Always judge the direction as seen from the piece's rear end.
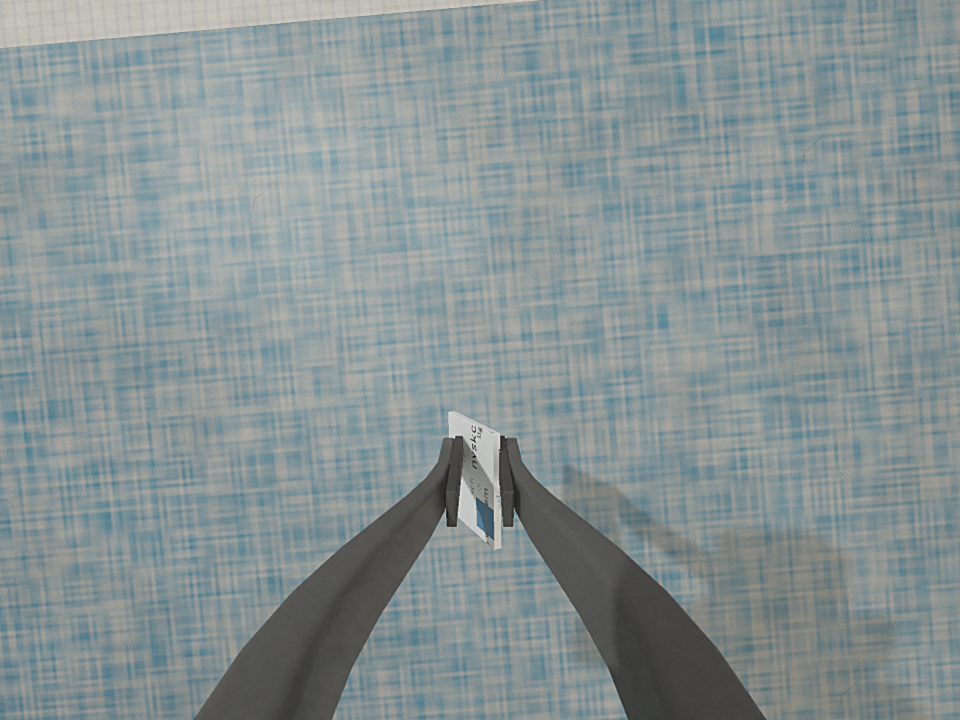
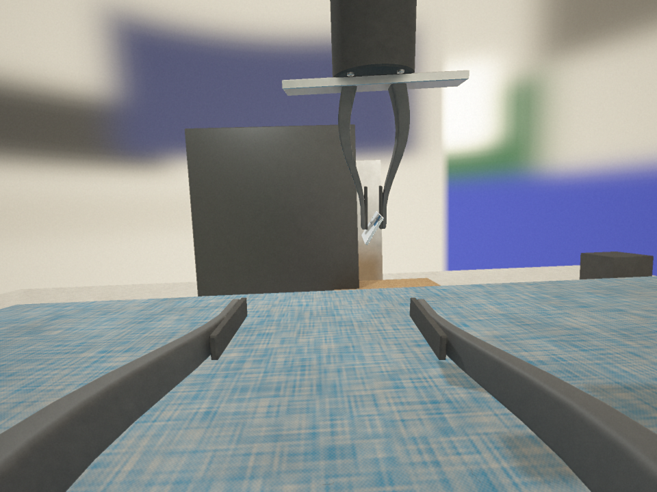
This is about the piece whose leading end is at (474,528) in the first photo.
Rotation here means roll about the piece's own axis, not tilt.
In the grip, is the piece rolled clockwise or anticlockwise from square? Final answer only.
Anticlockwise
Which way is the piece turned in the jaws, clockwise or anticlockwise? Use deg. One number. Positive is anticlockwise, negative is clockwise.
31.7
